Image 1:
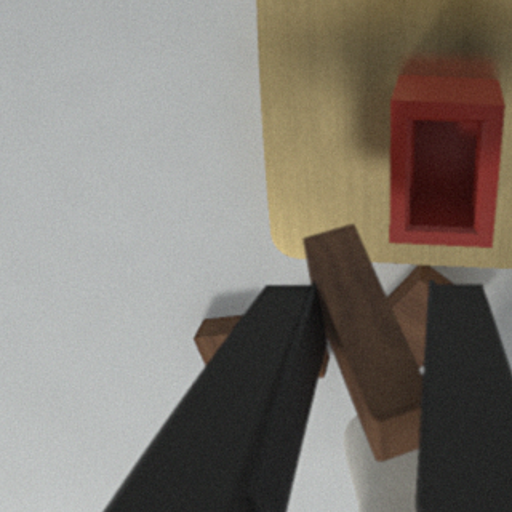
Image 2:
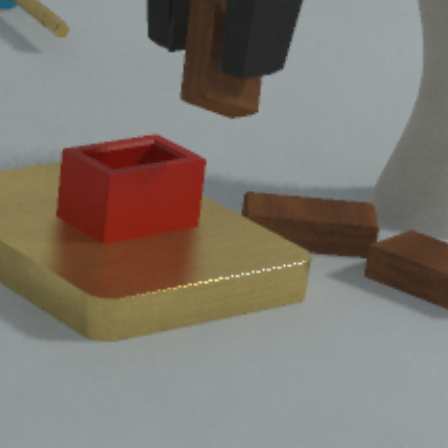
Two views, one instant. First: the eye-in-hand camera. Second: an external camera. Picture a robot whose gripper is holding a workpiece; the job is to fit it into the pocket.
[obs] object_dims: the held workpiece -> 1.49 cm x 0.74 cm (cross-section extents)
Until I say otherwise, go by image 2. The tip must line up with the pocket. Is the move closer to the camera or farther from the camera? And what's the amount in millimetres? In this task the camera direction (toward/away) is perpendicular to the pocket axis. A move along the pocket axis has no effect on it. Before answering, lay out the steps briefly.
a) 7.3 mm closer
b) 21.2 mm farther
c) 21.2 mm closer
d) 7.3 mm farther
Image 2: tip at [218, 108], pocket at [134, 154]
Image 1: tip at [331, 260], pocket at [444, 177]
Let g be the gap along the axis, d the offset away from image 2's camera, and s the offset to the right in image 2
s ≈ 16.1 mm
In image 2 it looks 10.6 mm out along the axis: 0.95 g + 0.32 d - 0.01 s = 10.6
In image 1 it looks -15.9 mm across the axis (right is positive): 0.77 d - 0.64 s = -15.9
Solving: g = 13.8 mm, d = -7.3 mm
Answer: d
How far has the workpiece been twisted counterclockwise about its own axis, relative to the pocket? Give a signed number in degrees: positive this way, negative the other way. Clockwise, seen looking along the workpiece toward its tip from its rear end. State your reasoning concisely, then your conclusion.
Across its tip, its midline runs from [195, 100] to [242, 116]
Matched to the pocket, that would run from [193, 100] to [243, 116]
So it's rolled about 4° counterclockwise
Answer: 4
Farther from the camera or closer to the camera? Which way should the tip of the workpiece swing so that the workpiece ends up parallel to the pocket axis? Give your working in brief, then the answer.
If it were straight, the workpiece would be seen about 72° from end-on
It's seen about 105° from end-on
Its rear end leans 105 - 72 = 33° farther from the camera, so its tip points closer to the camera
Answer: Farther
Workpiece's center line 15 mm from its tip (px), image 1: [365, 344]
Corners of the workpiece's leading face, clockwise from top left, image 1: [306, 236], [348, 224], [353, 281], [316, 292]
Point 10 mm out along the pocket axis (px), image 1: [443, 205]
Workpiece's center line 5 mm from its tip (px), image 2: [221, 84]
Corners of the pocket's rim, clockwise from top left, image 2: [83, 151], [153, 140], [184, 156], [114, 168]
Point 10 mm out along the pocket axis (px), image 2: [139, 107]
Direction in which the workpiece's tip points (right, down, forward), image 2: [-0.12, 0.99, -0.10]
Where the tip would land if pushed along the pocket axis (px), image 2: [210, 173]
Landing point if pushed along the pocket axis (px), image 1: [345, 217]
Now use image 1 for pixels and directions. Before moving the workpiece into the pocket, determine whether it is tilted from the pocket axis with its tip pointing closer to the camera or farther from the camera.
Closer
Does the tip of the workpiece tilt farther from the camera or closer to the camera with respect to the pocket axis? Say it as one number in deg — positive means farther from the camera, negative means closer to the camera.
-18
